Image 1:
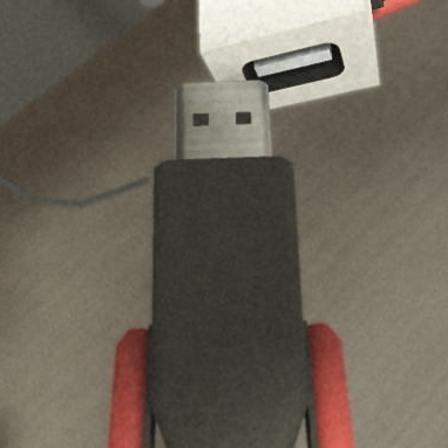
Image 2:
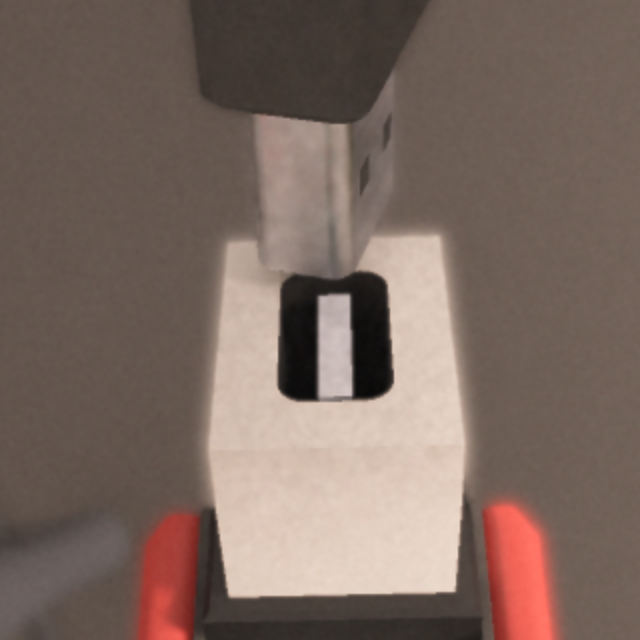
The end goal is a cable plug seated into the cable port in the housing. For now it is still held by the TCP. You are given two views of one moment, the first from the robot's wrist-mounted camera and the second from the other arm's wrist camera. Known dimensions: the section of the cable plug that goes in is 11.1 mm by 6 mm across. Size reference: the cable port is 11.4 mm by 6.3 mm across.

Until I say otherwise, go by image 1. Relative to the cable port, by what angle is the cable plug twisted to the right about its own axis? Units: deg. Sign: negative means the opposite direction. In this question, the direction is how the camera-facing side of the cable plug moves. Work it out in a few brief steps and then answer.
Across its leading end, its midline runs from (175, 97) to (267, 94)
Matched to the cable port, that would run from (179, 105) to (266, 85)
So it's rolled about 17° to the right
Answer: 17
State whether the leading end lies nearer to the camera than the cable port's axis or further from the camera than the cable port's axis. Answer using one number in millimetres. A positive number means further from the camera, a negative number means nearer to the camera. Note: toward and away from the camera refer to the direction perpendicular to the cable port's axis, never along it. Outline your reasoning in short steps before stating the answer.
Image 1: leading end at (221, 95), cable port at (293, 69)
Image 2: leading end at (328, 223), cable port at (334, 332)
Let g be the gap along the axis, d the offset away from image 1's camera, and s the offset to the right in image 1
s ≈ -8.6 mm
In image 1 it looks 2.1 mm out along the axis: 0.79 g + 0.61 d + 0.04 s = 2.1
In image 2 it looks -0.1 mm across the axis (right is positive): -0.96 d - 0.26 s = -0.1
Solving: g = 1.2 mm, d = 2.4 mm
Answer: 2.4
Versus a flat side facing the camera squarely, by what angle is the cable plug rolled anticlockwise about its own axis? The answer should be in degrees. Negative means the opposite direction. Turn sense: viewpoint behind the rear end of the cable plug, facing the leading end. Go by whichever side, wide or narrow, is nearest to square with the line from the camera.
1
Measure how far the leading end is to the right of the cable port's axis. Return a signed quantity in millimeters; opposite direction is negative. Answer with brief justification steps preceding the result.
Leading end at (221, 95), cable port at (293, 69)
Gap along the axis ≈ 1.2 mm
Pushed straight in, it lands at (221, 87)
Its miss has a component of 72.3 px to the left
Scale that way ≈ 8.44 px/mm
Offset = 72.3 / 8.44 = 8.6 mm
Answer: -8.6
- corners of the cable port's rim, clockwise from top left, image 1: (238, 64), (337, 39), (346, 74), (253, 95)
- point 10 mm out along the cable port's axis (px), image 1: (297, 143)
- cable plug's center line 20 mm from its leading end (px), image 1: (225, 247)
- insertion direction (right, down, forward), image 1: [-0.01, -0.95, 0.32]
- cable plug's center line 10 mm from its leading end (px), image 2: (323, 69)
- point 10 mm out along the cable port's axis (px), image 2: (329, 177)
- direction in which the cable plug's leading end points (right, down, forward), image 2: [0.04, 0.69, 0.72]
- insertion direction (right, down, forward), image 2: [0.04, 0.69, 0.72]
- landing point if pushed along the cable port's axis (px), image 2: (329, 240)
